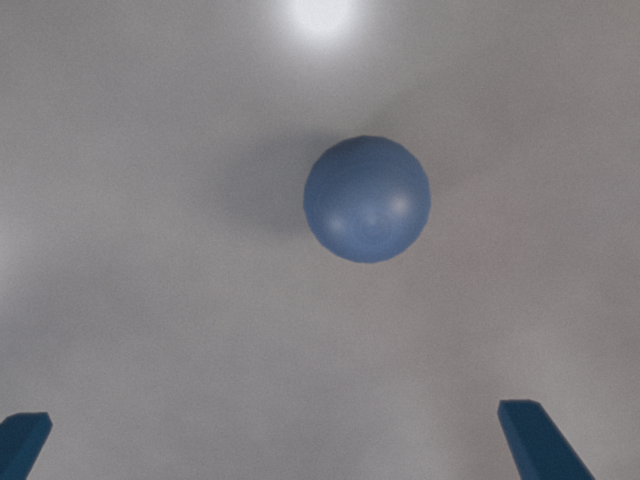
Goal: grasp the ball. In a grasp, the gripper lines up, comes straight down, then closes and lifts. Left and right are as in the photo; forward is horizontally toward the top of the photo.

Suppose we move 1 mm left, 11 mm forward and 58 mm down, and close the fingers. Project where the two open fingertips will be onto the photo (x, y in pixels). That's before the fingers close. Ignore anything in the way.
(132, 225) and (432, 217)

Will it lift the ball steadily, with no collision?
No.

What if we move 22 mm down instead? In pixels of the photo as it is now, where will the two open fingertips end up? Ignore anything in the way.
(96, 339) and (465, 329)

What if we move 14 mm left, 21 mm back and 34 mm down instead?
(80, 368) and (390, 359)

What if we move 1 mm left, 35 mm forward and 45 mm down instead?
(94, 160) and (456, 150)
